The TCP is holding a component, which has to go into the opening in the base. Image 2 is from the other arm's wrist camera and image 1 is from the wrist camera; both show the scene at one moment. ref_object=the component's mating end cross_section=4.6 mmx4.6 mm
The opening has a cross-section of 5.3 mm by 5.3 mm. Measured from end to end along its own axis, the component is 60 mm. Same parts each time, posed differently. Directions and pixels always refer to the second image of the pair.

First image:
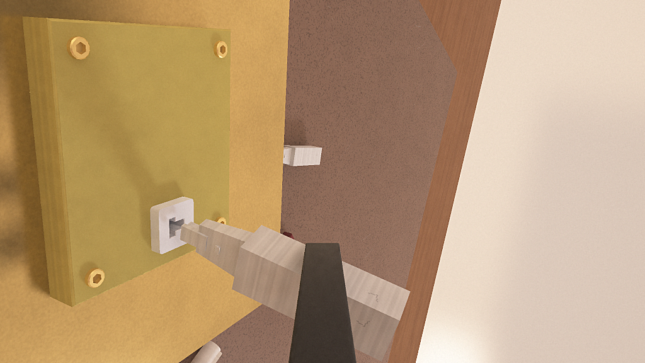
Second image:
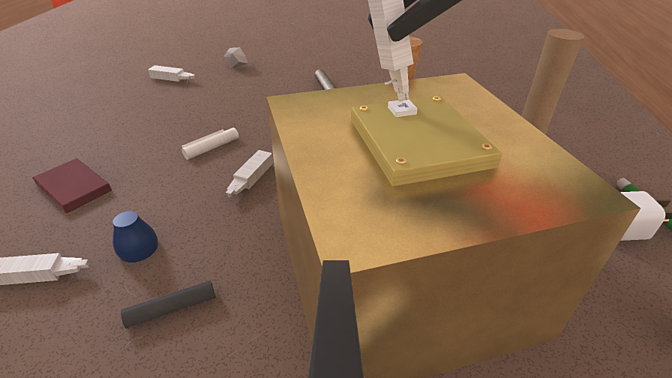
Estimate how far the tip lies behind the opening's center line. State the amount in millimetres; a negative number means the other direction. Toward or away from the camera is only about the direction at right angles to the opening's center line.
0.0
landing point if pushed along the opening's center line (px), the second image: (402,105)
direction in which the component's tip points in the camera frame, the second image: [0.25, 0.85, 0.46]

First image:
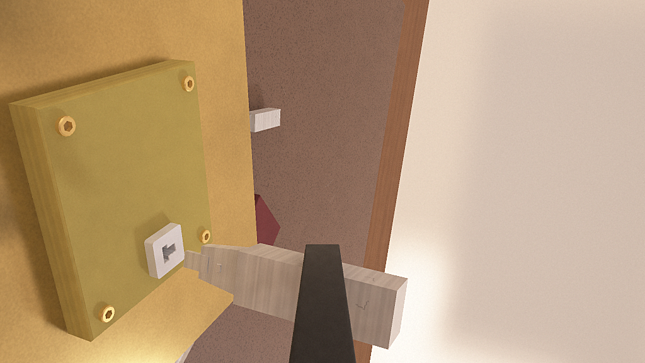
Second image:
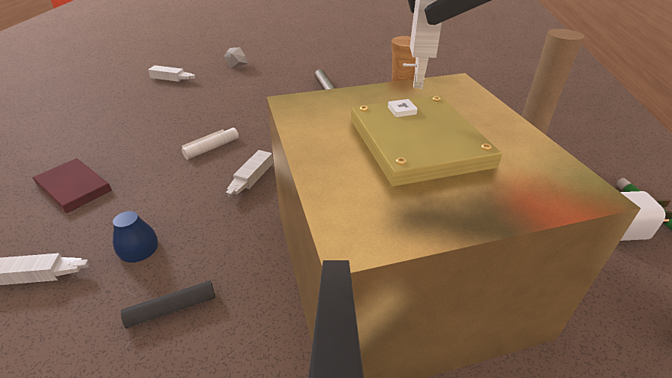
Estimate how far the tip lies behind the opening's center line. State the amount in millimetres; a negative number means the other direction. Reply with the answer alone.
-1.2
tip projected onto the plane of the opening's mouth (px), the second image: (414,107)
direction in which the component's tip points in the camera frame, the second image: [0.00, 0.78, 0.63]

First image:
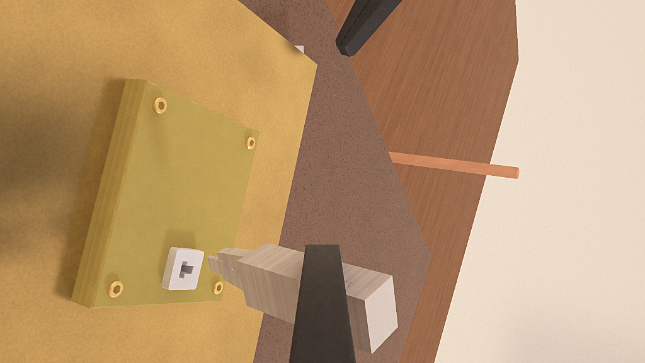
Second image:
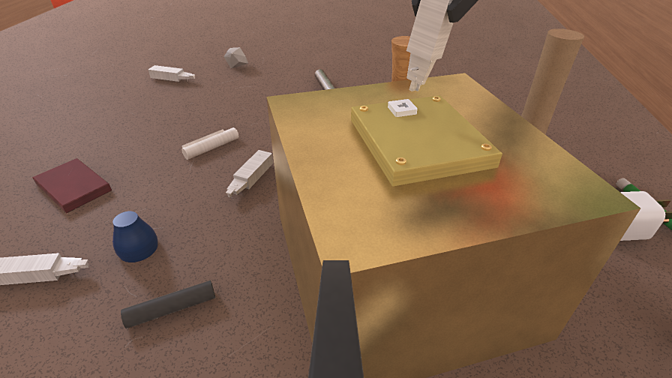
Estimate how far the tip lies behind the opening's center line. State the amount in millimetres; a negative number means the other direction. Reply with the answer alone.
-4.0
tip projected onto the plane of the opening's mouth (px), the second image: (410,109)
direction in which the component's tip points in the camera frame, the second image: [-0.18, 0.79, 0.58]

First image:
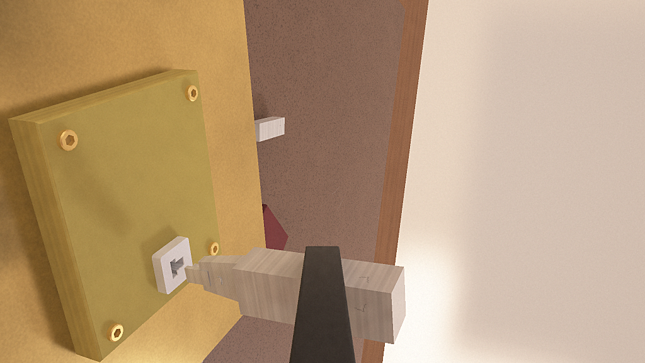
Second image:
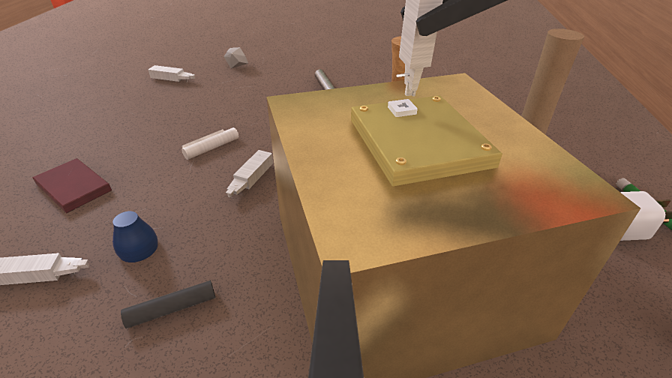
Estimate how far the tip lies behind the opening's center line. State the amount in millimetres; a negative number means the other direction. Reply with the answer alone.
0.0
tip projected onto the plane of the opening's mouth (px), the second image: (407,105)
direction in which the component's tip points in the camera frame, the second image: [-0.01, 0.73, 0.68]
